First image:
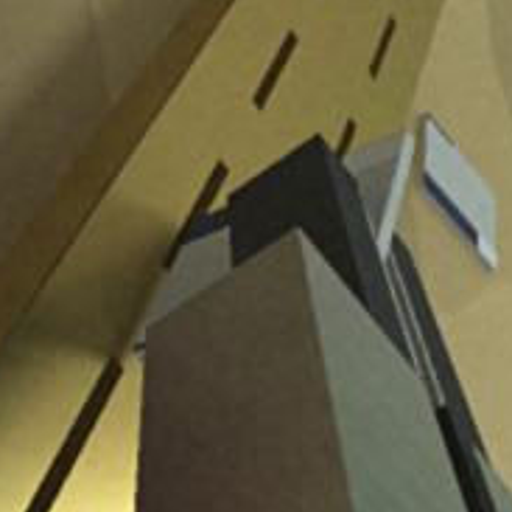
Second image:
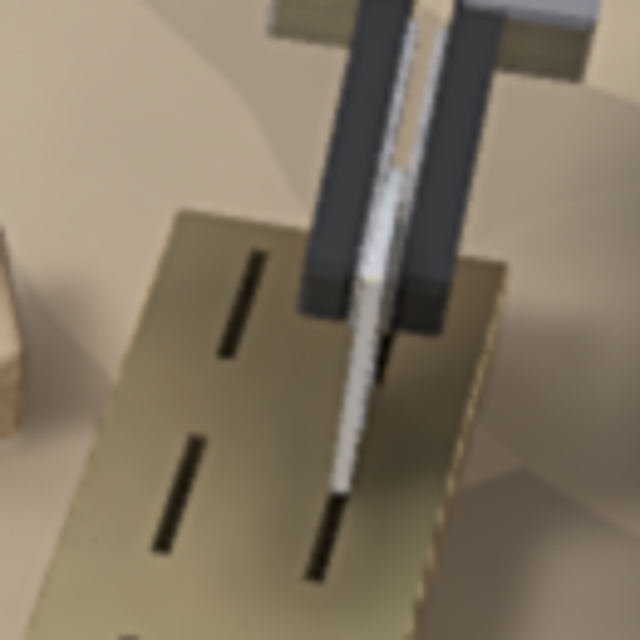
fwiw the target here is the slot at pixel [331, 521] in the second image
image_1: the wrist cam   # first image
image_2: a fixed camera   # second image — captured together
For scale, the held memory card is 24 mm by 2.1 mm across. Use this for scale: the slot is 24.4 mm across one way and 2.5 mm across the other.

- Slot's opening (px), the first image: (197, 214)
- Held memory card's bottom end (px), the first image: (169, 288)
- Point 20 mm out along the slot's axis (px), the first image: (321, 160)
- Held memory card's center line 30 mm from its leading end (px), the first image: (379, 204)
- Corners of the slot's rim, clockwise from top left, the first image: (219, 157), (229, 171), (172, 278), (161, 264)
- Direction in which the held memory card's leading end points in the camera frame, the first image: [-0.77, 0.33, 0.54]
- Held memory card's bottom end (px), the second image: (351, 434)
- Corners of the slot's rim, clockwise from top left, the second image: (338, 460), (358, 463), (323, 584), (302, 580)
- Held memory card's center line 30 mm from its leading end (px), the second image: (383, 237)
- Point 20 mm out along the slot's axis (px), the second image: (351, 392)
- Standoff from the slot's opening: 2 mm
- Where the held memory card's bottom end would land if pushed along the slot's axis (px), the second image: (349, 444)
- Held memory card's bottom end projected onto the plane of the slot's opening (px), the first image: (159, 292)
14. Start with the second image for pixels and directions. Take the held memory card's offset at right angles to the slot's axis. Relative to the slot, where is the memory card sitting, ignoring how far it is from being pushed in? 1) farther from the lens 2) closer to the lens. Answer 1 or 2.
1
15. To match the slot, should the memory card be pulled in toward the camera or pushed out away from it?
Pulled in
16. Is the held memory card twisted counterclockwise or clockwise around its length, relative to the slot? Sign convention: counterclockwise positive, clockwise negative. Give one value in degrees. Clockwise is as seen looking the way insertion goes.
3
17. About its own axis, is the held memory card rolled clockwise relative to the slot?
No
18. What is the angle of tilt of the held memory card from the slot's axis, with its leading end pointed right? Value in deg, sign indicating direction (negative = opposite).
0
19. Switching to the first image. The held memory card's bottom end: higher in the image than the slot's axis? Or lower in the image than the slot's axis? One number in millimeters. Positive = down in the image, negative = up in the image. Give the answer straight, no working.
7
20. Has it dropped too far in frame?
Yes
